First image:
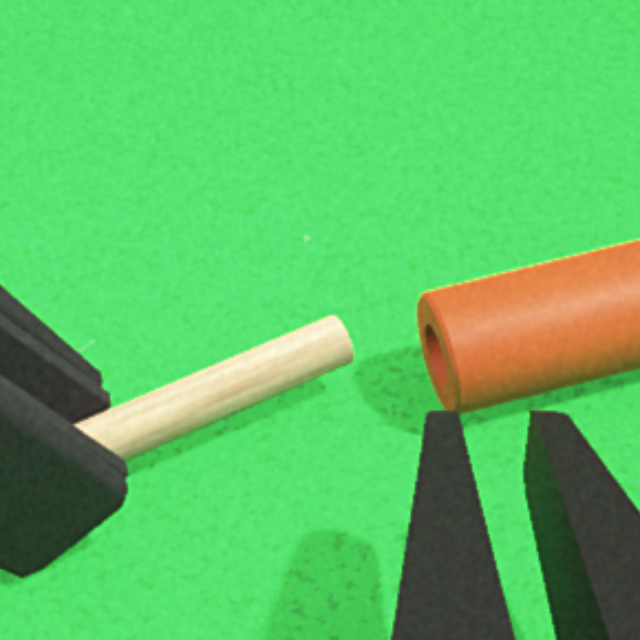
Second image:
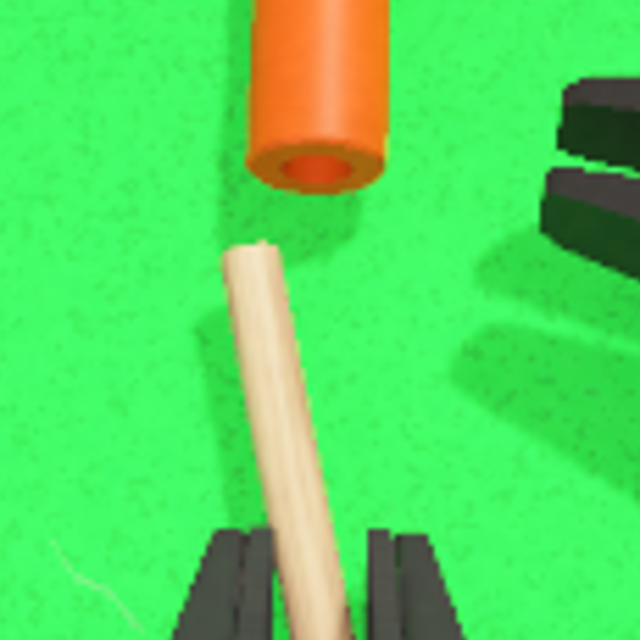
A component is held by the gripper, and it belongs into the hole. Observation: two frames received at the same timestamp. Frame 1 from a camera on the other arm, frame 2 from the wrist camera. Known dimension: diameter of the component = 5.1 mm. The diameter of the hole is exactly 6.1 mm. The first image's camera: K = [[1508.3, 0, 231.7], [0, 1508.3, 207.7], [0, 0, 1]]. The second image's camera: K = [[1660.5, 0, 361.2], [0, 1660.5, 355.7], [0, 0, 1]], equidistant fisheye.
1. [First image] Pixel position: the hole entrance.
(435, 354)
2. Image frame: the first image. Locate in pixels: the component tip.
(341, 339)
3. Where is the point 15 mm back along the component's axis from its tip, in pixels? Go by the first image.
(202, 399)
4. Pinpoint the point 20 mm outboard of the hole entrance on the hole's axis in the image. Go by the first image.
(231, 405)
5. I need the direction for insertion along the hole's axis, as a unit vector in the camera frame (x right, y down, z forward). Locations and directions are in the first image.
[0.97, -0.23, 0.11]
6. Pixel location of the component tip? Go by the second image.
(249, 254)
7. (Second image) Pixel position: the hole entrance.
(316, 169)
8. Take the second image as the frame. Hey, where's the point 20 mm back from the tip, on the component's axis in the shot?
(293, 487)
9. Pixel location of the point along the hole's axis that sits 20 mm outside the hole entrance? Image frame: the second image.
(311, 398)
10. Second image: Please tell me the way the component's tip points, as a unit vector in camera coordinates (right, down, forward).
[-0.19, -0.95, 0.25]
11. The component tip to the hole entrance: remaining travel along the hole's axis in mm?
8 mm
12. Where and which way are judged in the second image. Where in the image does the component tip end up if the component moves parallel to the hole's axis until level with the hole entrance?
(252, 169)
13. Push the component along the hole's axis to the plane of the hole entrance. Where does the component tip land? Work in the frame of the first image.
(417, 320)
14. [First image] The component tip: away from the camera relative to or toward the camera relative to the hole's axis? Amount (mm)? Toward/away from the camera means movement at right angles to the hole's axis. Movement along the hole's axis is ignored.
4 mm away
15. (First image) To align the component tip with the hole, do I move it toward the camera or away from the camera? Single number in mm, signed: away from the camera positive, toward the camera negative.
-4
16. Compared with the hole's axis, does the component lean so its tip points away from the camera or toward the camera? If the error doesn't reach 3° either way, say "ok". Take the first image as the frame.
away
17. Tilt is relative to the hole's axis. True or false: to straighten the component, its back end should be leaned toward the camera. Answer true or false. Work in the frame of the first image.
false
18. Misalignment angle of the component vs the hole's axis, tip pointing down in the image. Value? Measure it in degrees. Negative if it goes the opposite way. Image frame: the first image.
-9
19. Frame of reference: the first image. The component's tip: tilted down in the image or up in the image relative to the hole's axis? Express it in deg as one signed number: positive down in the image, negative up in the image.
-9
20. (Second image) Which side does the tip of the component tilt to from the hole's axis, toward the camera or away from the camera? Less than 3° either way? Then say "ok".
ok
